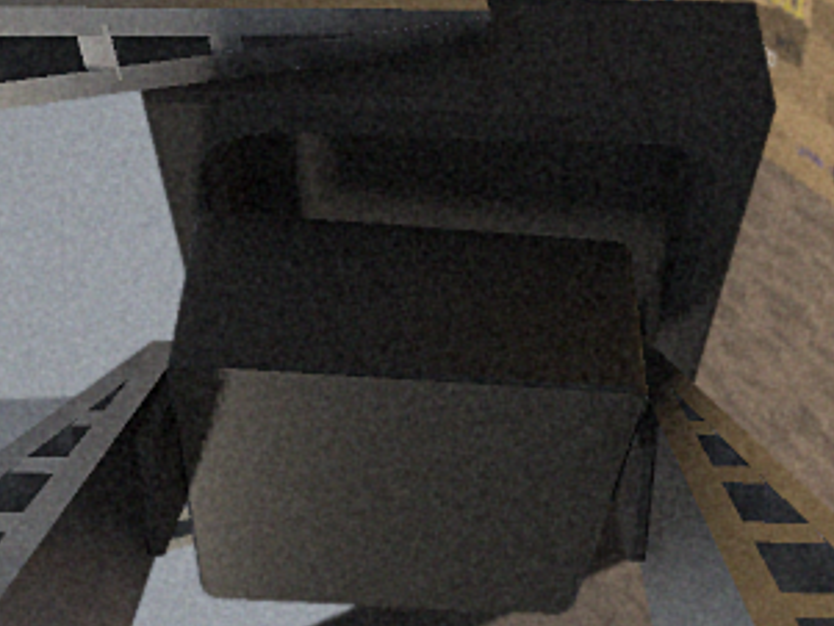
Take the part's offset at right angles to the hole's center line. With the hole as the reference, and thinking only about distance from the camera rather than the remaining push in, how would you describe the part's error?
Further from the camera than the target
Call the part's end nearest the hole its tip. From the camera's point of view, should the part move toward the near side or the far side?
Toward the near side.
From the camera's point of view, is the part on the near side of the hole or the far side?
The far side.
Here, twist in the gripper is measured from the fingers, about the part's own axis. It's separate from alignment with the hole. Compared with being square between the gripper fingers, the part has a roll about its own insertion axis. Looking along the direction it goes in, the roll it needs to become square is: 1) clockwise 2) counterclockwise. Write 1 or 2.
2
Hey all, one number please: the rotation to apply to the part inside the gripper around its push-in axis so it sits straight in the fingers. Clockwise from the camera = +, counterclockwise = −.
-4.3°
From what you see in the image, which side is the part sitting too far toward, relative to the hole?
The left
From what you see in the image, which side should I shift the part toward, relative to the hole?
The right
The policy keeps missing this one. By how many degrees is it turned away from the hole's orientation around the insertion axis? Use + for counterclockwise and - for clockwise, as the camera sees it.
-4.3°
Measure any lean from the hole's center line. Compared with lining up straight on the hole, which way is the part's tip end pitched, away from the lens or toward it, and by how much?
Away from the lens, 1.6°
